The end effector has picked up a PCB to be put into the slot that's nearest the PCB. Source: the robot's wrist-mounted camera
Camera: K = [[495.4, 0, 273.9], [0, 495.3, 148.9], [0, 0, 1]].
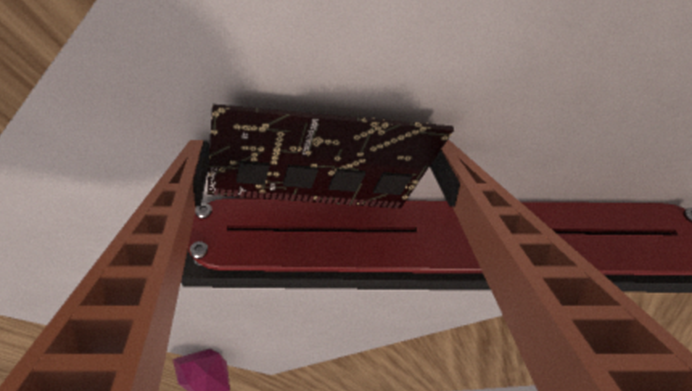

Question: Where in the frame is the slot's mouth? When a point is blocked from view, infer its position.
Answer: (321, 228)

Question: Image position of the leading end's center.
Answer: (305, 200)

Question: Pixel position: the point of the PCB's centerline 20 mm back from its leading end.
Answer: (318, 164)

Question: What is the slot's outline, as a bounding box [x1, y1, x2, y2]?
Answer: [228, 225, 415, 232]

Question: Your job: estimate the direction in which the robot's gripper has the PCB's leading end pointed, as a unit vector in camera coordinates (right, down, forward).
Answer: [-0.14, 0.59, 0.79]

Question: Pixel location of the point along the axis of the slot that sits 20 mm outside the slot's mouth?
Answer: (326, 197)

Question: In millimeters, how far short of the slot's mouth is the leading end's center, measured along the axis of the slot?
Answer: 11 mm

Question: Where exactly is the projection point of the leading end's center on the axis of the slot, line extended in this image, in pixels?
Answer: (324, 211)

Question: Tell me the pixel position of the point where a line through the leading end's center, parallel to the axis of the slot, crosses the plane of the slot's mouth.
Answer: (304, 217)

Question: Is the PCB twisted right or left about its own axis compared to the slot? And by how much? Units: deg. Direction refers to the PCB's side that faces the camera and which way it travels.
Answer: 1° right

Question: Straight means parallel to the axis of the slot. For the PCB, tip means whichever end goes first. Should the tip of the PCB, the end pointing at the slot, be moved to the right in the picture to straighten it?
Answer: Yes

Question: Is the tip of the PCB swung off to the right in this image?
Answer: No.

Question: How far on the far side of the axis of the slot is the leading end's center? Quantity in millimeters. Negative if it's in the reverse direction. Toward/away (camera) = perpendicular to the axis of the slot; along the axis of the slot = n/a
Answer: 3

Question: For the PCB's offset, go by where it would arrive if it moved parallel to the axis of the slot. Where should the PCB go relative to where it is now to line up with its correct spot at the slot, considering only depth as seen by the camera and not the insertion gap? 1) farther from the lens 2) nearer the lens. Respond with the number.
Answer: 2
